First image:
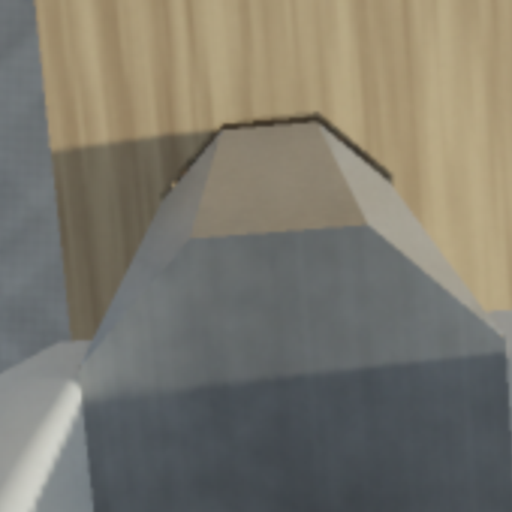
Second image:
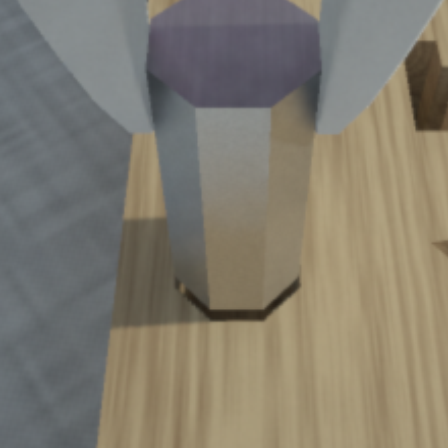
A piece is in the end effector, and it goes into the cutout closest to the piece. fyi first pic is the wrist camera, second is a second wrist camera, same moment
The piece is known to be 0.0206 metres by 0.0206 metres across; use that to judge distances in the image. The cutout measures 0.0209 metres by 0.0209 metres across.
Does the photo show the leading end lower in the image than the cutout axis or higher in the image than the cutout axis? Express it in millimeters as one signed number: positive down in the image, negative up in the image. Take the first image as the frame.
0
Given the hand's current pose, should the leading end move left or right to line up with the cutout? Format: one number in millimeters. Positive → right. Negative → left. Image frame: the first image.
0
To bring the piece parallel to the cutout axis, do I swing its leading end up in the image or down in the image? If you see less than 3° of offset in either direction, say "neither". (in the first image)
neither
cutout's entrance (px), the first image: (279, 230)
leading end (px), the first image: (278, 238)
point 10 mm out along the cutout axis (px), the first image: (281, 253)
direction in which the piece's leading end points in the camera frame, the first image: [0.07, -0.12, 0.99]
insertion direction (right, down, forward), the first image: [0.07, -0.12, 0.99]
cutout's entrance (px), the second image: (237, 264)
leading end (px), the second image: (237, 254)
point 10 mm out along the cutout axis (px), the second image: (237, 233)
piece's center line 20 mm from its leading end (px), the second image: (236, 185)
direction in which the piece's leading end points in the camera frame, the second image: [-0.02, 0.60, 0.80]
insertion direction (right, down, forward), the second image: [-0.02, 0.60, 0.80]
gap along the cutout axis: 3 mm
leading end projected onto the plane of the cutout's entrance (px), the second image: (237, 264)
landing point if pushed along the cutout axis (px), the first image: (278, 231)
